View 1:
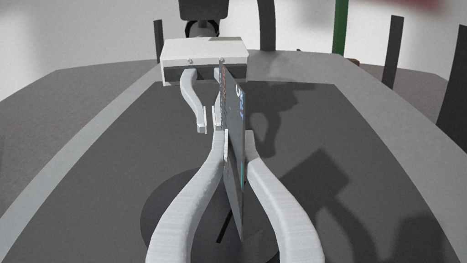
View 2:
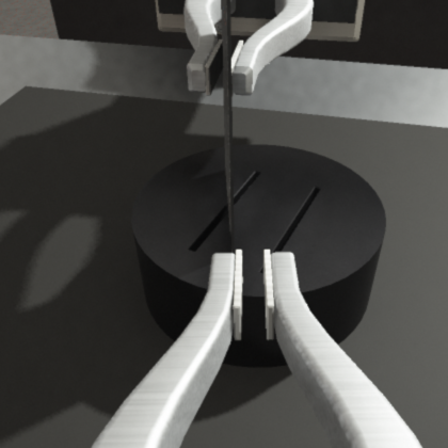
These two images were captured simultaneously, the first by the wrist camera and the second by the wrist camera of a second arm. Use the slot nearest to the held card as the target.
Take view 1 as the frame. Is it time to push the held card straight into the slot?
Not yet. Twist the held card 29° clockwise, as seen from its top. Then push it straight in.

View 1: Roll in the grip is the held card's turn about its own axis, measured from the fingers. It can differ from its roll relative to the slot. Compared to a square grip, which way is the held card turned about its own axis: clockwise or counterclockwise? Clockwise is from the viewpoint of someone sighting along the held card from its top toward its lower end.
Counterclockwise
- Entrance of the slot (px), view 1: [232, 208]
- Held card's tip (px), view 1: [231, 208]
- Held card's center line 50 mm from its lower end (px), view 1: [230, 141]
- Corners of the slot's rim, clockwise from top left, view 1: [242, 181], [245, 181], [220, 242], [216, 241]
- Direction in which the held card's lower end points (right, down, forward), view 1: [0.01, 0.87, 0.49]
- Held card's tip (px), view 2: [229, 207]
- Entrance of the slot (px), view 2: [228, 207]
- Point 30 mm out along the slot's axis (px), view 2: [226, 135]
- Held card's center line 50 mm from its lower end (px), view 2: [226, 77]
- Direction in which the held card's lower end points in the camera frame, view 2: [-0.01, 0.75, 0.66]
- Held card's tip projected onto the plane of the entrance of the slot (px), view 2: [229, 207]
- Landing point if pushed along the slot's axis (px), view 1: [231, 208]

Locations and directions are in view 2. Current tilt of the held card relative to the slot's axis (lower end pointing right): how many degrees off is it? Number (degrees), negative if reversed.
0
